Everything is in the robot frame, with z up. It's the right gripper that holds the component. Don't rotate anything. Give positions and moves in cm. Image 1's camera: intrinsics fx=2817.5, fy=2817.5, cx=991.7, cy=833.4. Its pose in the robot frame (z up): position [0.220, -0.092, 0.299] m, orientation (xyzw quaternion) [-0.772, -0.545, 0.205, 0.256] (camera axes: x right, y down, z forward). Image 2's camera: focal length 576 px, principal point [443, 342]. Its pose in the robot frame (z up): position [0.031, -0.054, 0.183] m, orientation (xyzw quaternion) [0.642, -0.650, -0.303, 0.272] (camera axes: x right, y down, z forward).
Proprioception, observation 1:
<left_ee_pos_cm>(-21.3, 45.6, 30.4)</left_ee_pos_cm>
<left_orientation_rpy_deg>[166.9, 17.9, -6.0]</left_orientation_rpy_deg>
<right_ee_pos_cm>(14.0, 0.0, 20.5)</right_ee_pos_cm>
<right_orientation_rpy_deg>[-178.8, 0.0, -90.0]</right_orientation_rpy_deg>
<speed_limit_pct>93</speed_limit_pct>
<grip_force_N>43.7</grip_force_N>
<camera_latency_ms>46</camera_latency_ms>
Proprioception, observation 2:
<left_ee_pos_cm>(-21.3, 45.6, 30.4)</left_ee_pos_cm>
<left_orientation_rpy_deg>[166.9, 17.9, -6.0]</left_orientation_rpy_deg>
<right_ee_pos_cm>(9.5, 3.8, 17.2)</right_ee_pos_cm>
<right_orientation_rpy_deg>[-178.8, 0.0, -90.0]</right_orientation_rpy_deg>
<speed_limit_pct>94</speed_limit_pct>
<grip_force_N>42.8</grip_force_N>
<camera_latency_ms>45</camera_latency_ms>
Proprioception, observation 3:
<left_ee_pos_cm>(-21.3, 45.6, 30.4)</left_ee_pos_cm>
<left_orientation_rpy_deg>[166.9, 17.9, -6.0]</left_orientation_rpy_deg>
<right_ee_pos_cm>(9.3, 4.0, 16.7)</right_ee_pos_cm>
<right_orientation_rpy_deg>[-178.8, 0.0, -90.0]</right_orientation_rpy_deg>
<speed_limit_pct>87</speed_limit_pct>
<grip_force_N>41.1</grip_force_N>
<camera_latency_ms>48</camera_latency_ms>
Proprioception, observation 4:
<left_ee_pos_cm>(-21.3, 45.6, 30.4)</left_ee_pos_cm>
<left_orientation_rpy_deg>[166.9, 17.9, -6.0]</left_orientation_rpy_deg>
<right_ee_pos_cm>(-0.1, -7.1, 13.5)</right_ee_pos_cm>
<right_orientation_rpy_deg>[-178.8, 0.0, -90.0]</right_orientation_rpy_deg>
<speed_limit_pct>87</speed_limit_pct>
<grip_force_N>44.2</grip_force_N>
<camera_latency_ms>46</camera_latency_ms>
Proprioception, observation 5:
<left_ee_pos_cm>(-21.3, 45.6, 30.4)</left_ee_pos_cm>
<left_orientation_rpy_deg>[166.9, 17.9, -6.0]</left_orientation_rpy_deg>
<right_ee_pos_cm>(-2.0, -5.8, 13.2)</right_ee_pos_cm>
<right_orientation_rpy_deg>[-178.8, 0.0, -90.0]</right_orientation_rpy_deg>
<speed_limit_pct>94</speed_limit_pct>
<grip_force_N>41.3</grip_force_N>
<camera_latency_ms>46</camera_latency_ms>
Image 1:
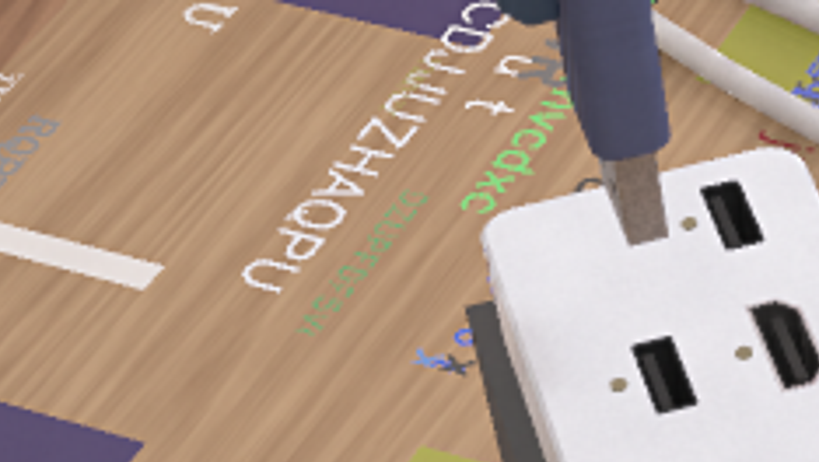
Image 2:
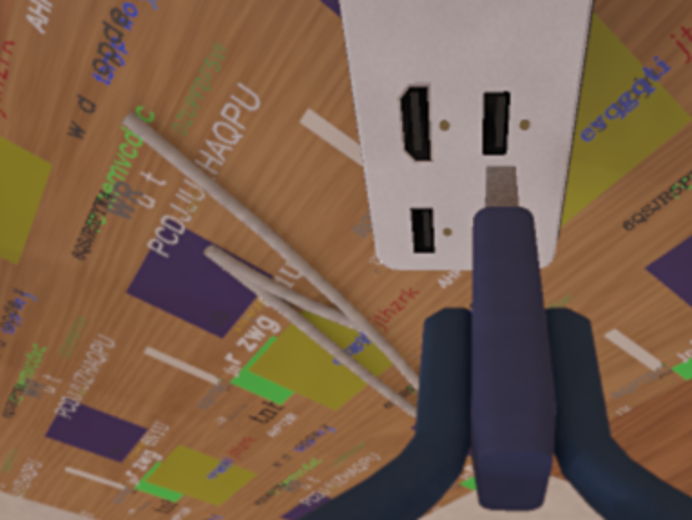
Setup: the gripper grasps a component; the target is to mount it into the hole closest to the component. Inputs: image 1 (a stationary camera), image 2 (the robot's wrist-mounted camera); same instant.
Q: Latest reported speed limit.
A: 94%
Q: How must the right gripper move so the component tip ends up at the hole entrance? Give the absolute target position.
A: (-2.0, -5.8, 10.8)
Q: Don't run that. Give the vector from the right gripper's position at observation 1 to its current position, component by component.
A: (-16.0, -5.8, -7.3)
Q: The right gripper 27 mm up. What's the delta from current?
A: (0.0, 0.0, 2.7)
